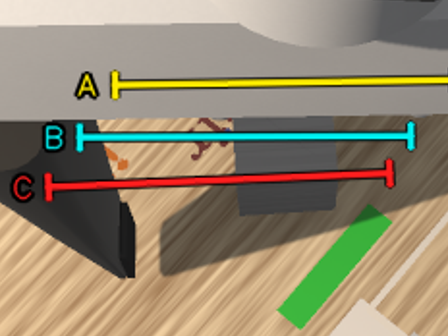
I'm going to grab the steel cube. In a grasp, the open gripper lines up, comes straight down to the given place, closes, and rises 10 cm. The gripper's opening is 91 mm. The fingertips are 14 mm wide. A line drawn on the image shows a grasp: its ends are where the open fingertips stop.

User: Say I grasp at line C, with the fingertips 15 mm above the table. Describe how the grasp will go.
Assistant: It's held firmly, and lifts cleanly.
